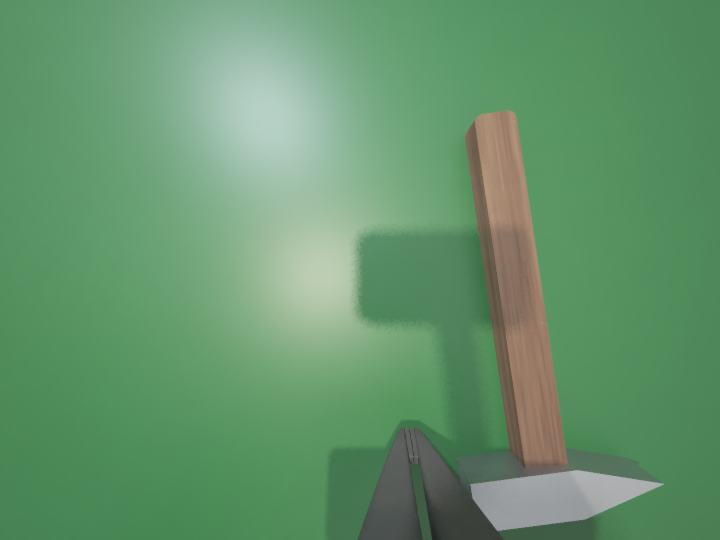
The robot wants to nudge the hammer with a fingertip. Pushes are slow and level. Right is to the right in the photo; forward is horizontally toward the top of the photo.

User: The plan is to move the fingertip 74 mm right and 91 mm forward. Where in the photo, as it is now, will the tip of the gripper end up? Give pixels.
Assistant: (566, 235)

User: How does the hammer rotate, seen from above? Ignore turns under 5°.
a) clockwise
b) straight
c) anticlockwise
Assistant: a

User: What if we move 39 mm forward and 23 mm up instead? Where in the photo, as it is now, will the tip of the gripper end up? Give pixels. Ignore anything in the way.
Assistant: (416, 359)
